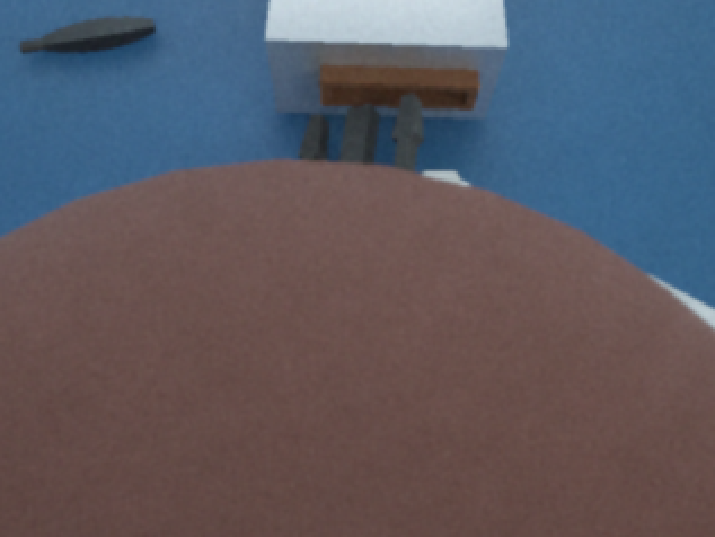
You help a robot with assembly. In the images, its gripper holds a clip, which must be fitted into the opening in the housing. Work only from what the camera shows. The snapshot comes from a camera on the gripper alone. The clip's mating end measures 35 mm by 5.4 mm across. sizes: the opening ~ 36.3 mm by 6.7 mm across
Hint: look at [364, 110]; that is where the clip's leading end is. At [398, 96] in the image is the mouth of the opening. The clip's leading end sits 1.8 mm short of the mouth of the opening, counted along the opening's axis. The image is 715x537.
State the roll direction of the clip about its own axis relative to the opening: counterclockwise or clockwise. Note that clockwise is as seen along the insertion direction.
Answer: Counterclockwise

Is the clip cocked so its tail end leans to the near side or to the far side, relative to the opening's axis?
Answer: Near side

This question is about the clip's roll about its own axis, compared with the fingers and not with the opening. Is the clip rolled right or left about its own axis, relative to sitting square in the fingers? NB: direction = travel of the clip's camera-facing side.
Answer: Left

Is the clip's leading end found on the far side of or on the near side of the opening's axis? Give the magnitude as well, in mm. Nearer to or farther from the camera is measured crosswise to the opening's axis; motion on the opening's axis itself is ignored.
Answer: 4 mm to the far side

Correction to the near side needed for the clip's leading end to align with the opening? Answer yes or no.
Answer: Yes

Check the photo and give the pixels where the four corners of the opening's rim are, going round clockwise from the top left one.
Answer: [329, 87], [469, 91], [465, 105], [329, 101]

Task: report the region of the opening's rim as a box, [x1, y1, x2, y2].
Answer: [329, 87, 469, 105]

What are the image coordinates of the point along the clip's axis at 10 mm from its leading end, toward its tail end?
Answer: [359, 141]

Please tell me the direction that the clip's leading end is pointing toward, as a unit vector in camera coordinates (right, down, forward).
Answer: [0.12, -0.83, 0.55]

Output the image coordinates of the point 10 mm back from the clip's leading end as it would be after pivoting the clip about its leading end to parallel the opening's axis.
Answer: [363, 142]

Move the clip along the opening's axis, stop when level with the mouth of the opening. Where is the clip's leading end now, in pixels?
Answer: [364, 104]
